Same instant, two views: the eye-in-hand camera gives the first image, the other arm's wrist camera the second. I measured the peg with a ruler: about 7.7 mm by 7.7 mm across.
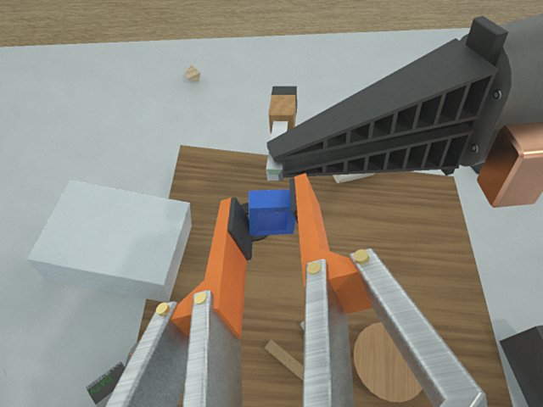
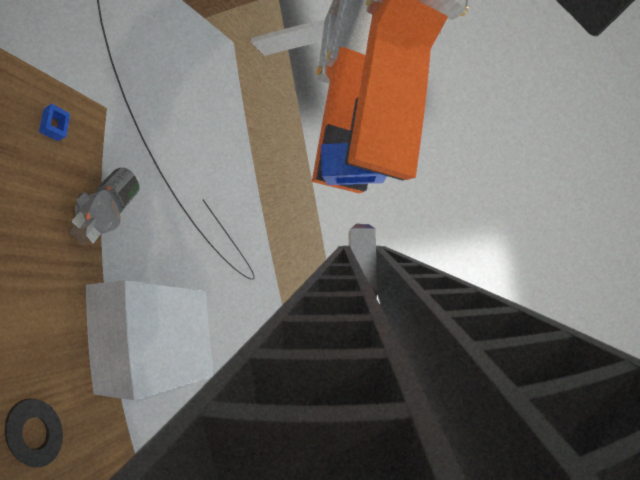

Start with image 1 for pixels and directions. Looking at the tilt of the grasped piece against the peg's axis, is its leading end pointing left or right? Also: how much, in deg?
10.7° left
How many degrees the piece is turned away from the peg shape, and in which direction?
6.6° clockwise
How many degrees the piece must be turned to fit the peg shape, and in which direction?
6.6° counterclockwise
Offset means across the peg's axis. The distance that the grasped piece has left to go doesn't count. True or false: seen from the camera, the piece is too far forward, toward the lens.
False
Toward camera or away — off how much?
1 mm away from the camera.
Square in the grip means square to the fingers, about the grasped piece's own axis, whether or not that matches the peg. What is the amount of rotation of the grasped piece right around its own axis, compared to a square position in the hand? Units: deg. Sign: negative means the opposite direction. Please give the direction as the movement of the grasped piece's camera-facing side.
24.0
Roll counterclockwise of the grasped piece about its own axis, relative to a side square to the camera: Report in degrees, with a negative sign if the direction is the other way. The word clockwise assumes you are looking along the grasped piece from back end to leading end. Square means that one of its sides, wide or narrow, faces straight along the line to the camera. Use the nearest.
-6.1
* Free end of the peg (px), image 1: (274, 177)
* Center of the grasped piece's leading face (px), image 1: (270, 204)
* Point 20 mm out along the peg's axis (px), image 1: (269, 210)
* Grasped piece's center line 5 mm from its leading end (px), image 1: (271, 212)
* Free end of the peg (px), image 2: (361, 225)
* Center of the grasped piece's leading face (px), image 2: (355, 179)
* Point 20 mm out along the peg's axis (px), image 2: (359, 166)
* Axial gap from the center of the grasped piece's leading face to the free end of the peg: 15 mm
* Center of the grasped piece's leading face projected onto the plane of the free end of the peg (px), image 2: (356, 225)
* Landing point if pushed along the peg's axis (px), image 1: (274, 179)
